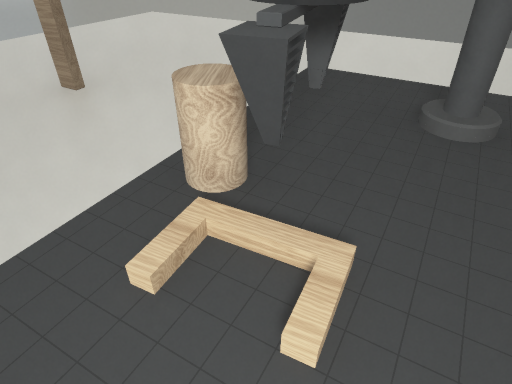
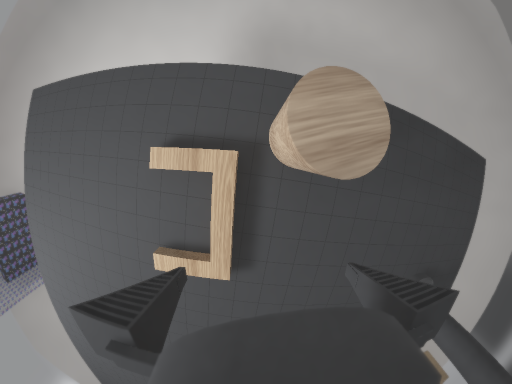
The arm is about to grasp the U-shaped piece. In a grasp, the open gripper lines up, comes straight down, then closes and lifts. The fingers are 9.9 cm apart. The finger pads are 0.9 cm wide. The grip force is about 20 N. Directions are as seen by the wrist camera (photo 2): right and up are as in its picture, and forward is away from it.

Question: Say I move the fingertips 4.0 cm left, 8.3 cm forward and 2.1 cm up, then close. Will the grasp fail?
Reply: No

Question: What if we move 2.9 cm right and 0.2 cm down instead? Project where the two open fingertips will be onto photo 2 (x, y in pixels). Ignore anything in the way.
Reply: (233, 279) and (381, 266)

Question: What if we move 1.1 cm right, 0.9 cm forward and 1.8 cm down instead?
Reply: (208, 292) and (350, 285)
